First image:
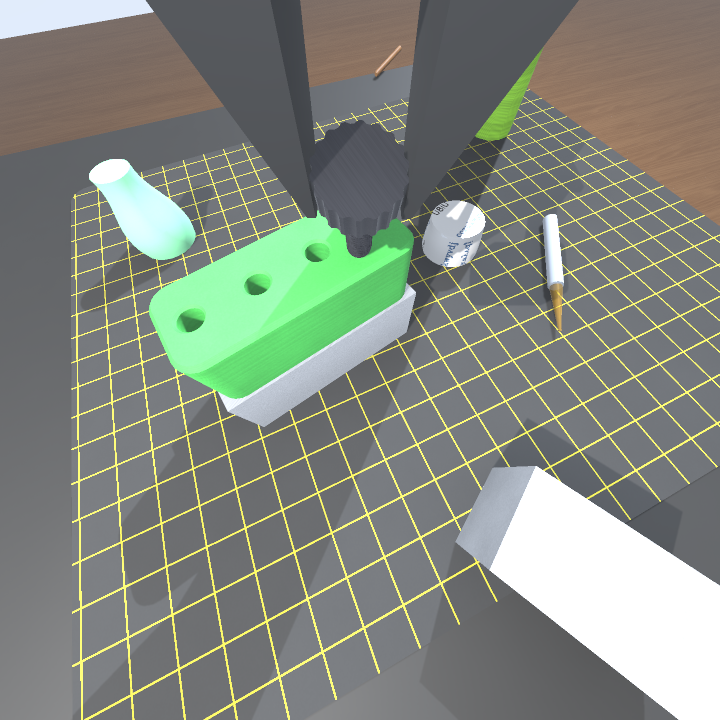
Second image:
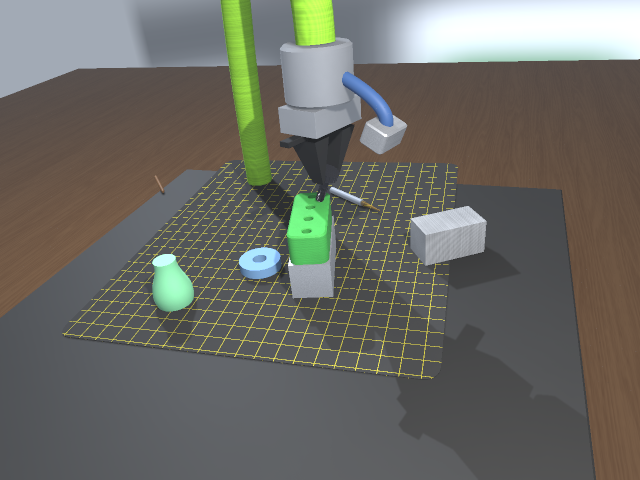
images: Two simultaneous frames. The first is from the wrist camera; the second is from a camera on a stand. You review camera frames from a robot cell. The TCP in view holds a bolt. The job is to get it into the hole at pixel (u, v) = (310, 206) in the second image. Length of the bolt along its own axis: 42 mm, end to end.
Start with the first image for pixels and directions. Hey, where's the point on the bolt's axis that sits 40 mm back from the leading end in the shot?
(359, 176)

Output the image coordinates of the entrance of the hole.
(316, 250)

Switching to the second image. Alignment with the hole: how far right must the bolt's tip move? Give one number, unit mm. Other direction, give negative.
-12

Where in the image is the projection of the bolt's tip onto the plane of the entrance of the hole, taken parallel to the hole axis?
(319, 200)

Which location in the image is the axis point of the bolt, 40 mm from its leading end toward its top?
(328, 172)

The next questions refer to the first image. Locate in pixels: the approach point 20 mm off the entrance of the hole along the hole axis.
(305, 204)

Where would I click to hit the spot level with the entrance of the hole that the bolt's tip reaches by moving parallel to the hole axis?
(359, 249)

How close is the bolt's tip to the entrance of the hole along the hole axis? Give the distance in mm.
2 mm

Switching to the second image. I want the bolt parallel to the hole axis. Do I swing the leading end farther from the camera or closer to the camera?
Closer

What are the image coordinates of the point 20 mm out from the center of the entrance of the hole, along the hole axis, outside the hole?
(308, 191)

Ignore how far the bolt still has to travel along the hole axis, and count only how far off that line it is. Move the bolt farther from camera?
No

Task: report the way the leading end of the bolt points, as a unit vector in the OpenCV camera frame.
[-0.25, 0.70, 0.67]

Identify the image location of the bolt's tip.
(319, 199)

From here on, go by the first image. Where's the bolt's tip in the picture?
(359, 246)
